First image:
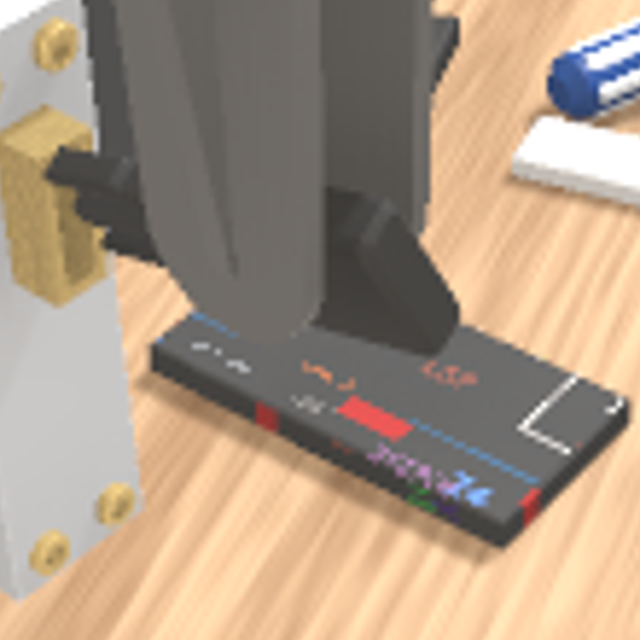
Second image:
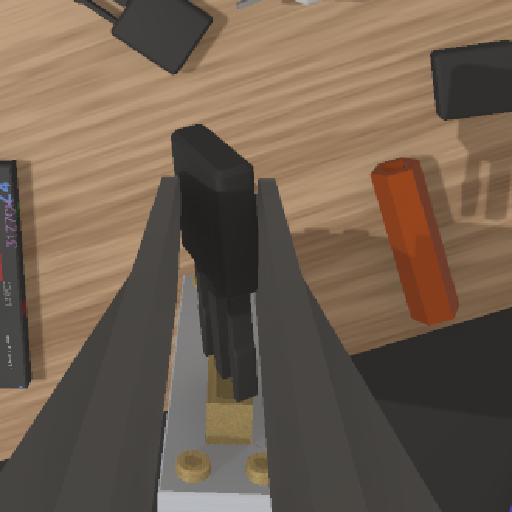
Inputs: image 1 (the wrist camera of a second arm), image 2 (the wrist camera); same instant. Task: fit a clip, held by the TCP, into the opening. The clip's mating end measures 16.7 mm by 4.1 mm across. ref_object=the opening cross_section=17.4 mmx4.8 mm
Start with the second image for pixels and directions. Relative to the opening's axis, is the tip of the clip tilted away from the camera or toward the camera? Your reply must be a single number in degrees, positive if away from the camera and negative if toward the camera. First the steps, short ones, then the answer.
If it were straight, the clip would be seen about 59° from end-on
It's seen about 50° from end-on
Its rear end leans 59 - 50 = 9° toward the camera, so its tip points away from the camera
Final answer: 9
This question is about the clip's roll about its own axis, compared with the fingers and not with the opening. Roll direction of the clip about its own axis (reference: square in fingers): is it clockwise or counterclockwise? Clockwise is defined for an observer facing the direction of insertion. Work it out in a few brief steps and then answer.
Across its tip, its midline runs from (219, 376) to (239, 368)
Square in the fingers, that would run from (218, 372) to (240, 371)
So it's rolled about 25° counterclockwise
Final answer: Counterclockwise
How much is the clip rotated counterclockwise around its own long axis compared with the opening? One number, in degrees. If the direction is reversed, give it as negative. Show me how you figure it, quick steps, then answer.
Across its tip, its midline runs from (219, 376) to (239, 368)
Matched to the opening, that would run from (218, 373) to (240, 371)
So it's rolled about 25° counterclockwise
Final answer: 25
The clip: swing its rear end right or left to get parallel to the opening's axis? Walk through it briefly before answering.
Tip at (229, 372)
30 mm back along its center line: (216, 227)
If it were straight, that would be at (233, 215)
The difference has a component of 16.1 px left
At about 5.74 px/mm, that's 16.1 / 5.74 = 2.8 mm
Its rear end leans asin(2.8 / 30) = 5° that way, so its tip points right
Final answer: Right
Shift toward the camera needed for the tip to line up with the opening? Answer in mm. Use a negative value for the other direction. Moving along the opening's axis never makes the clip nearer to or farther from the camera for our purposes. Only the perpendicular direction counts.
-3.7
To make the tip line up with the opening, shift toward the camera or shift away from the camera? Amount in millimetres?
Away, 3.7 mm
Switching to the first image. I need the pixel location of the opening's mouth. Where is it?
(74, 219)
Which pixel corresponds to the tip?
(83, 199)
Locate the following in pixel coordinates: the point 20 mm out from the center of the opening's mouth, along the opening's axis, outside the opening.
(201, 288)
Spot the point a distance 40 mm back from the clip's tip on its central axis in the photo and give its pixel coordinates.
(373, 272)
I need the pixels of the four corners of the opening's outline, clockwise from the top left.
(50, 166), (82, 146), (97, 270), (67, 290)
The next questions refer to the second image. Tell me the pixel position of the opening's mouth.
(229, 371)
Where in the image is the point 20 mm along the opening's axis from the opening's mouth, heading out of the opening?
(231, 270)
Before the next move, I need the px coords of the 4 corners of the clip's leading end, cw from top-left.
(202, 351), (222, 344), (258, 394), (237, 403)
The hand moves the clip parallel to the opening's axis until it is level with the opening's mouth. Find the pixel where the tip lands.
(229, 382)
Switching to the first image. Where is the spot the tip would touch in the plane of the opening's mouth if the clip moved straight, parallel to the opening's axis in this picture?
(71, 192)
